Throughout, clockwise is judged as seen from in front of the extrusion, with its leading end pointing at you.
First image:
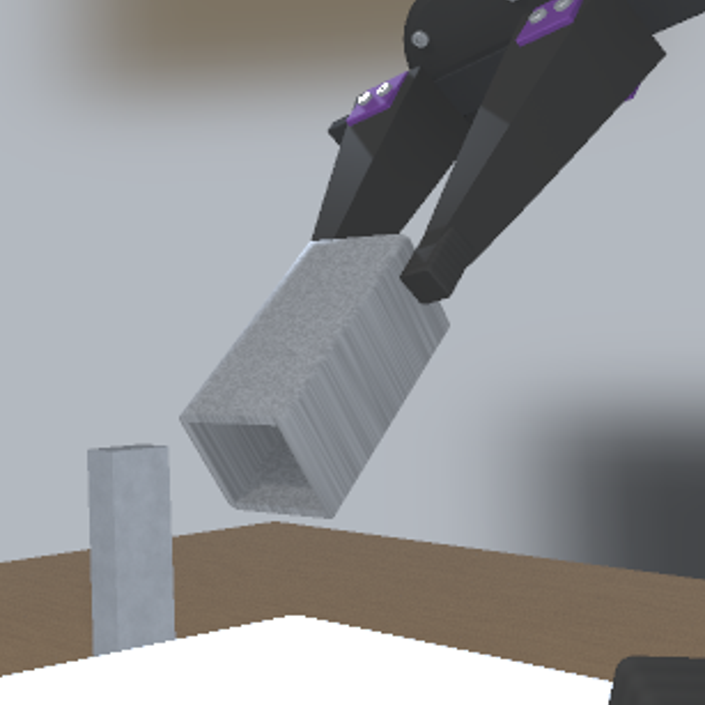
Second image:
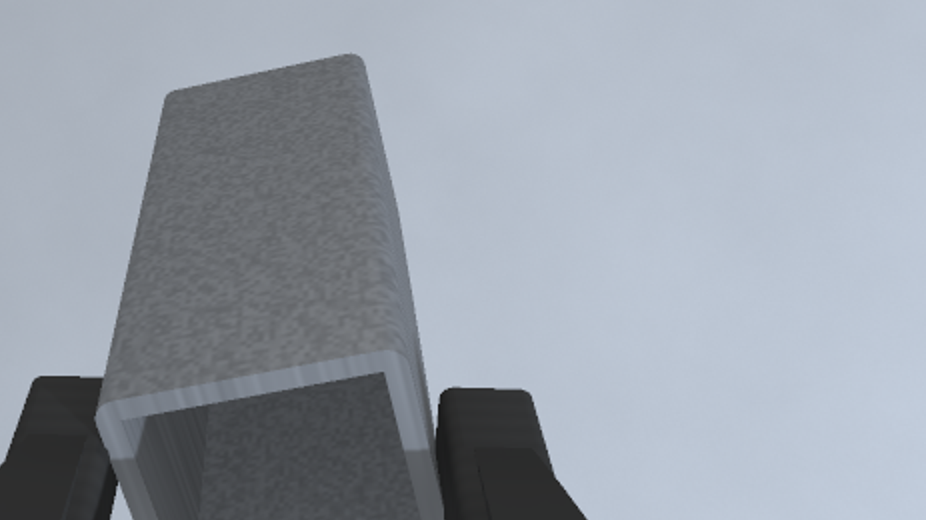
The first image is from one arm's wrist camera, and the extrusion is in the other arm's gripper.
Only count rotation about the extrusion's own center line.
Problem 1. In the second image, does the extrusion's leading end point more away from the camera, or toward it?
Away
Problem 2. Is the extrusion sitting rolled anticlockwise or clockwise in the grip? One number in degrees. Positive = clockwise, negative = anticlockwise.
+15
